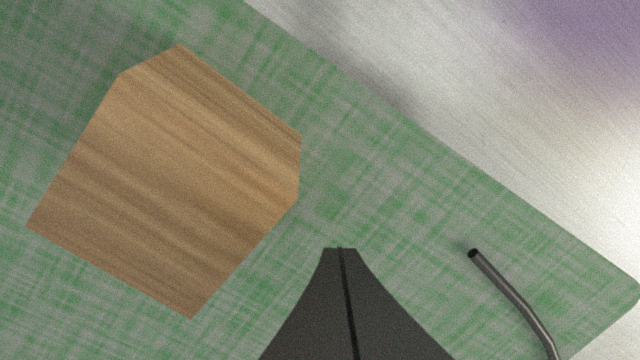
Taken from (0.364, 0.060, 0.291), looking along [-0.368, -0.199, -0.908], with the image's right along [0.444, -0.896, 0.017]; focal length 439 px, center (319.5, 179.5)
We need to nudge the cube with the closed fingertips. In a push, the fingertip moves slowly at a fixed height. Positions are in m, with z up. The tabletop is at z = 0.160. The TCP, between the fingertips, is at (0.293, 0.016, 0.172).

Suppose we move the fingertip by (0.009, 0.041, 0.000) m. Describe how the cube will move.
It slides along with almost no turn.
